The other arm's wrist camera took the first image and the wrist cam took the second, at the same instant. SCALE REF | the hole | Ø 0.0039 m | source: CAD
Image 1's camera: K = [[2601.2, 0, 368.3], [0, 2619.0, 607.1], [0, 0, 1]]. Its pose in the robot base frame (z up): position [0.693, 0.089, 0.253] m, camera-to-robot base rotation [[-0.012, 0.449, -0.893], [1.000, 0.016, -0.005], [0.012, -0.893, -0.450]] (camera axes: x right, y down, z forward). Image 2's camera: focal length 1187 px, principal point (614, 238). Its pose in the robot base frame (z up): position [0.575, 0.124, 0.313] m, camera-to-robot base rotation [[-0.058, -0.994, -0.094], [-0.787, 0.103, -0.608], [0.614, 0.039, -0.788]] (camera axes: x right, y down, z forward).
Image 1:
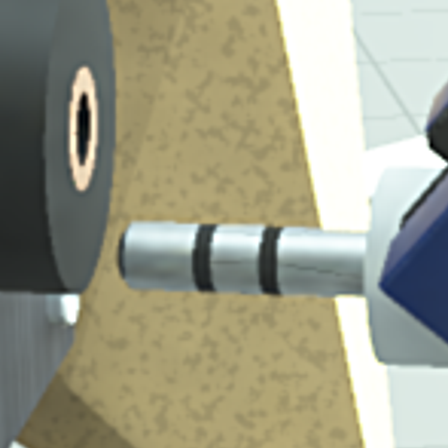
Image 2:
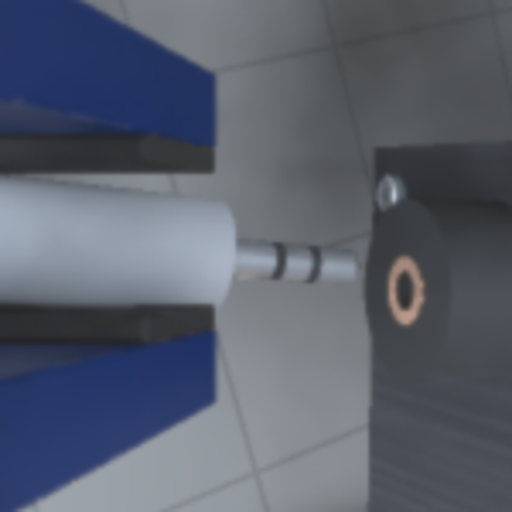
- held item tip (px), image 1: (124, 255)
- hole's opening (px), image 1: (82, 129)
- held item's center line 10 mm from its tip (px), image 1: (309, 262)
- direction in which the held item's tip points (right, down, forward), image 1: [-0.98, -0.06, 0.20]
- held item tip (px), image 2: (353, 267)
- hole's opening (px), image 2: (405, 290)
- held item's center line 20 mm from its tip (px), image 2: (143, 250)
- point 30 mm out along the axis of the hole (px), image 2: (60, 300)
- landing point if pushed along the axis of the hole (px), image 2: (375, 267)
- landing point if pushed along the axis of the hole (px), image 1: (79, 253)
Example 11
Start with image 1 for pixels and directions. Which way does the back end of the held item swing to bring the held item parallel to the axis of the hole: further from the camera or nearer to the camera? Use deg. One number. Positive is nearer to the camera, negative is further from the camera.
-5.9
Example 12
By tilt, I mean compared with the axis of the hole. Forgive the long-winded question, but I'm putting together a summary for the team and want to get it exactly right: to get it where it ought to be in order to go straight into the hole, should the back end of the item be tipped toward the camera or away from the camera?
Away
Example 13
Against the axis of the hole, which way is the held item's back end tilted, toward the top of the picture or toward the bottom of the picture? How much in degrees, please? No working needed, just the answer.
0.9° up
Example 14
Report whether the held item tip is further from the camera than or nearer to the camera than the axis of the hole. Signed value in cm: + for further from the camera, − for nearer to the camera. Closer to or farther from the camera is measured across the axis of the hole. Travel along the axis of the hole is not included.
0.0
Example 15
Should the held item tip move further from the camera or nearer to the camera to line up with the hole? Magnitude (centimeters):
0.0 cm
